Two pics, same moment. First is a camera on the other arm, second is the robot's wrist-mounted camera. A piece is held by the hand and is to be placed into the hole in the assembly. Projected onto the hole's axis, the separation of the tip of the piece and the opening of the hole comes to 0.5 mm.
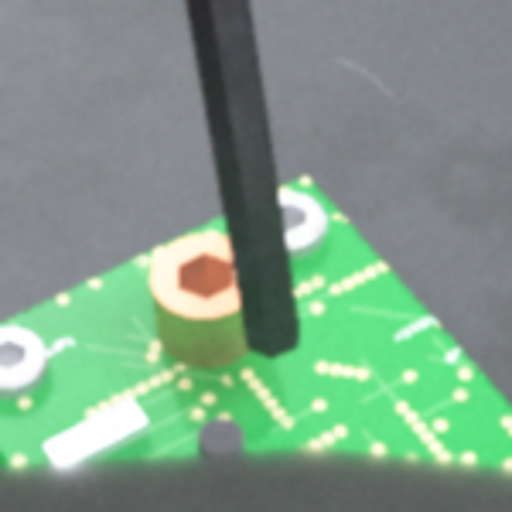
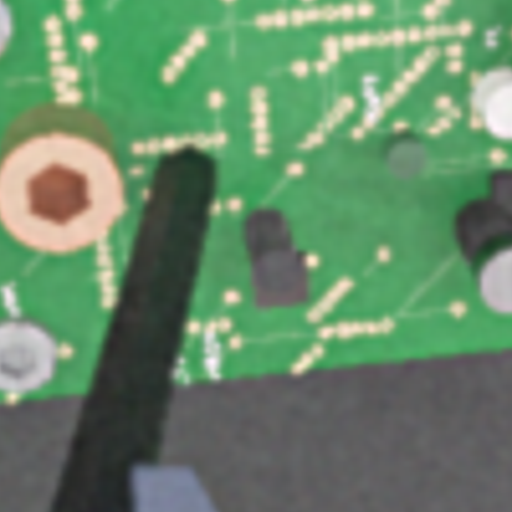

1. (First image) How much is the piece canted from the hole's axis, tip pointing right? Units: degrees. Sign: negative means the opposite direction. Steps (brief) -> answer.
Tip at (274, 341)
30 mm back along its center line: (227, 57)
If it were straight, that would be at (265, 96)
The difference has a component of 36.1 px left
At about 13.01 px/mm, that's 36.1 / 13.01 = 2.8 mm
Its rear end leans asin(2.8 / 30) = 5° that way, so its tip points right
Answer: +5

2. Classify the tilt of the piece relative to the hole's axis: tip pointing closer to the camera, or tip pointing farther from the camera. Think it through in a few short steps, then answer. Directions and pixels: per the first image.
Tip at (274, 341)
30 mm back along its center line: (227, 57)
If it were straight, that would be at (265, 96)
The difference has a component of 45.3 px farther from the camera
At about 9.22 px/mm, that's 45.3 / 9.22 = 4.9 mm
Its rear end leans asin(4.9 / 30) = 9° that way, so its tip points closer to the camera
Answer: closer

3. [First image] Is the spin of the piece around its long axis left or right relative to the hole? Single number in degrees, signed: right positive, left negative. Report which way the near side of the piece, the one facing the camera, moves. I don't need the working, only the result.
-7

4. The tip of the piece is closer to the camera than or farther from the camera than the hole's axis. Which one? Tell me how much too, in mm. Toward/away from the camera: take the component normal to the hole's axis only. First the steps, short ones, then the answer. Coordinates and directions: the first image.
The first image: tip at (274, 341), hole at (205, 275)
The second image: tip at (188, 171), hole at (58, 194)
Let g be the gap along the axis, d the offset away from the first image's camera, and s the offset to the right in the first image
s ≈ 5.7 mm
In the first image it looks -6.1 mm out along the axis: 0.65 g + 0.76 d - 0.02 s = -6.1
In the second image it looks 9.9 mm across the axis (right is positive): -0.92 d + 0.39 s = 9.9
Solving: g = 0.5 mm, d = -8.3 mm
Answer: closer, 8.3 mm
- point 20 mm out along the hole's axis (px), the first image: (194, 117)
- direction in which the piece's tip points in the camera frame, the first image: [0.09, 0.75, 0.66]
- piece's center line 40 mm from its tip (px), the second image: (106, 487)
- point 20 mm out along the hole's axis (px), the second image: (59, 322)
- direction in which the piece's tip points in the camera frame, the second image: [0.19, -0.43, 0.88]
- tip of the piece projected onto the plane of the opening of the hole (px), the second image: (187, 168)
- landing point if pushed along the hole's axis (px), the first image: (274, 345)

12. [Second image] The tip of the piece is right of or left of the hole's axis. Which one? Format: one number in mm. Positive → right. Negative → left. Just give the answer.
+10.0

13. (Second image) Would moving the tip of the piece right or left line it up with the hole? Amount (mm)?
left, 10.0 mm

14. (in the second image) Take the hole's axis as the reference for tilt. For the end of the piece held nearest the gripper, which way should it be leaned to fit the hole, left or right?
right

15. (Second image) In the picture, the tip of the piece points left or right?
right
